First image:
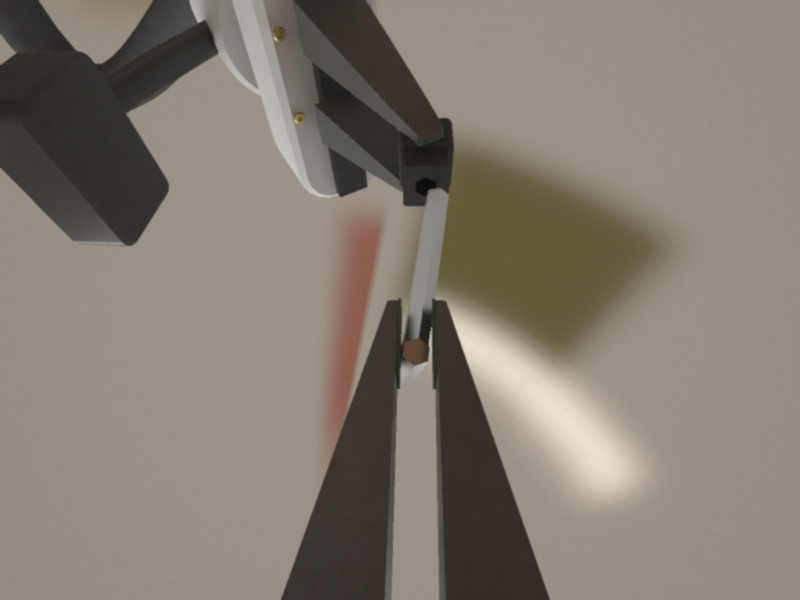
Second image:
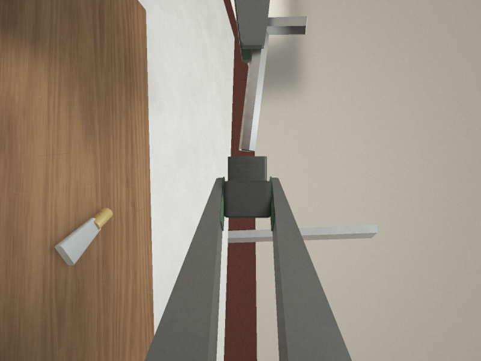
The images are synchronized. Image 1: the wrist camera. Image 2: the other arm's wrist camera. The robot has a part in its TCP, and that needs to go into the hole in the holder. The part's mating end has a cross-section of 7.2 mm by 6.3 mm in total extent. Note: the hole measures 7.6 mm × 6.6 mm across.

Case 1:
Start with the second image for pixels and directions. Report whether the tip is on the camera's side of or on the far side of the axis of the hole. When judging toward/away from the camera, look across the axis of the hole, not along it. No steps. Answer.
Far side
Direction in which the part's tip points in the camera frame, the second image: [-0.12, 0.99, 0.06]
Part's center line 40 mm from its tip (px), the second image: (257, 57)
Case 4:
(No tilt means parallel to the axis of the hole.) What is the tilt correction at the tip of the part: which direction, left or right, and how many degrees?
Right, 7°
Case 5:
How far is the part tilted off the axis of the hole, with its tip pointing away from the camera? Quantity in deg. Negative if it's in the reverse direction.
+8
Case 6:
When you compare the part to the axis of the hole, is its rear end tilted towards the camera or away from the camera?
Towards
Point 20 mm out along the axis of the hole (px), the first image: (426, 233)
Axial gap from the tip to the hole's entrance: 4.1 mm
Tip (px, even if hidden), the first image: (437, 195)
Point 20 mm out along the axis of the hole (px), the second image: (247, 112)
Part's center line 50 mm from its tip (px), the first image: (415, 345)
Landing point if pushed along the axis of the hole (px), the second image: (246, 160)
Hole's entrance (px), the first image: (425, 187)
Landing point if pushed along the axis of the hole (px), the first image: (437, 186)
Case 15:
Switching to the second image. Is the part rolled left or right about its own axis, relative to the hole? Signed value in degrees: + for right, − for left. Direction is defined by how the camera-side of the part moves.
-12
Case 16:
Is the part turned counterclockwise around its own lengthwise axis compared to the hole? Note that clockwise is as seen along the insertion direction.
No
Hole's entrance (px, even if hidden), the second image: (247, 159)
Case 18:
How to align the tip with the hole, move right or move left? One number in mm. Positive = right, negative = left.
+0.2
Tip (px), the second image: (246, 151)
